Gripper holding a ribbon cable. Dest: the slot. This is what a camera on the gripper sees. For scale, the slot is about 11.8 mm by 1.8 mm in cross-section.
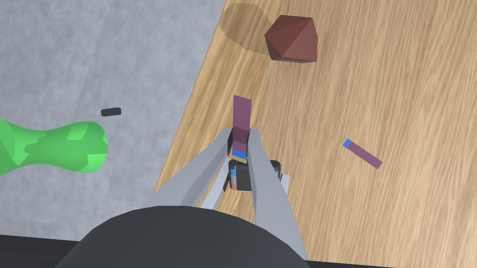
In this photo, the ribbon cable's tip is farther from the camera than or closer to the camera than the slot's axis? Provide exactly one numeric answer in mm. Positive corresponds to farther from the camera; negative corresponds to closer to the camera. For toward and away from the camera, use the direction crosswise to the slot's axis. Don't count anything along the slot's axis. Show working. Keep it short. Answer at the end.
Leading end at (239, 160), slot at (244, 162)
Gap along the axis ≈ 3.9 mm
Pushed straight in, it lands at (239, 164)
Its miss has a component of 2.1 px closer to the camera
Scale that way ≈ 1.07 px/mm
Offset = 2.1 / 1.07 = 2.0 mm
Answer: -2.0
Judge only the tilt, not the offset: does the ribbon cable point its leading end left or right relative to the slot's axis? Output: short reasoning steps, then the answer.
Leading end at (239, 160)
50 mm back along its center line: (242, 101)
If it were straight, that would be at (237, 98)
The difference has a component of 4.9 px right
At about 1.83 px/mm, that's 4.9 / 1.83 = 2.7 mm
Its tail end leans asin(2.7 / 50) = 3° that way, so its leading end points left
Answer: Left
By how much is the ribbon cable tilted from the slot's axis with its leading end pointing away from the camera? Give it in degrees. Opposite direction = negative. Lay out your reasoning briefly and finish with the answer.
If it were straight, the ribbon cable would be seen about 44° from end-on
It's seen about 40° from end-on
Its tail end leans 44 - 40 = 4° closer to the camera, so its leading end points farther from the camera
Answer: 4
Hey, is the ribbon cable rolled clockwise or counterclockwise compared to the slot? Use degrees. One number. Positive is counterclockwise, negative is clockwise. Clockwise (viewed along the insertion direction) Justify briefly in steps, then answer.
Across its leading end, its midline runs from (232, 158) to (246, 163)
Matched to the slot, that would run from (231, 160) to (247, 161)
So it's rolled about 18° clockwise
Answer: -18
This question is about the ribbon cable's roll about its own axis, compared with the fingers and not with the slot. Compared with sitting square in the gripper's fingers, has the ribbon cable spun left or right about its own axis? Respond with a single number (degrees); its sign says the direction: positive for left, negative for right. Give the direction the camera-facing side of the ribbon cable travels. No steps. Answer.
18
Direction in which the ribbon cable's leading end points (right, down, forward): [-0.03, 0.72, 0.69]
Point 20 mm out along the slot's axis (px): (244, 141)
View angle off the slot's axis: 43 degrees
